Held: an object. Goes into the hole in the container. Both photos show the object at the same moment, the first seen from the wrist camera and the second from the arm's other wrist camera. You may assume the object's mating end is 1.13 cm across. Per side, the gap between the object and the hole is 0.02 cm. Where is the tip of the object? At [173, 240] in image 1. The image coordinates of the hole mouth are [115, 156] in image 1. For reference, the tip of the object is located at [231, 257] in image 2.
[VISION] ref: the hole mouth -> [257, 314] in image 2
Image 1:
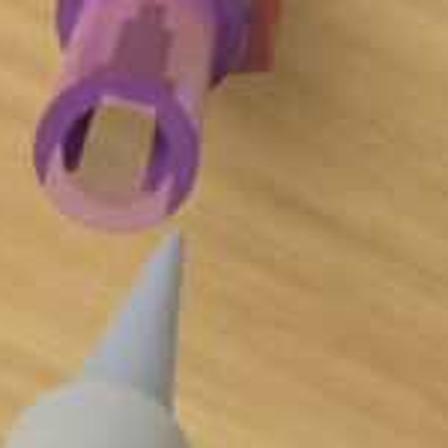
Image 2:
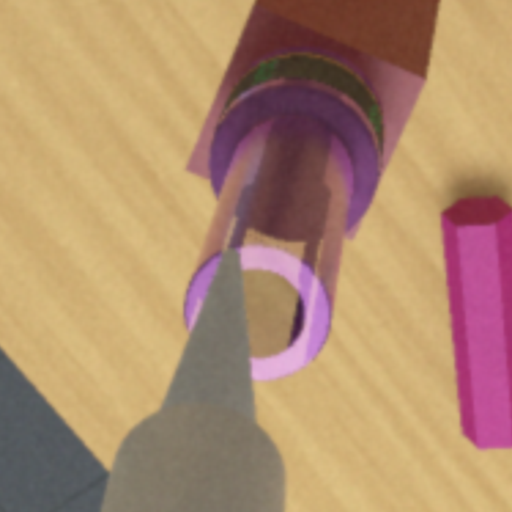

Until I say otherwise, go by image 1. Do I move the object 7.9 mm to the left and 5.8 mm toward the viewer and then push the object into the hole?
Not yet. Swing the object's tail end 3° to the right, pivoting on its leading end. Then make that move, and slide it straight in.
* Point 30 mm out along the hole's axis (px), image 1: [90, 255]
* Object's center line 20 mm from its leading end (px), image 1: [150, 311]
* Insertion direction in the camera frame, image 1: [0.01, -0.38, 0.92]
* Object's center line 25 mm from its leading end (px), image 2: [218, 347]
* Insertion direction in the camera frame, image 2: [0.01, -0.38, 0.92]
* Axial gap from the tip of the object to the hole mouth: 6.2 mm
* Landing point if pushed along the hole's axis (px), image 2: [236, 239]
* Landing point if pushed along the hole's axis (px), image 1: [176, 220]
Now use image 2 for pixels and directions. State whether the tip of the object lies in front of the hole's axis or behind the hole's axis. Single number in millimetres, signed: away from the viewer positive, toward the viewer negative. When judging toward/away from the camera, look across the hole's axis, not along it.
-8.6
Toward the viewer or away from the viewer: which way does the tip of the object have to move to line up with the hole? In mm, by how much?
Away, 8.6 mm
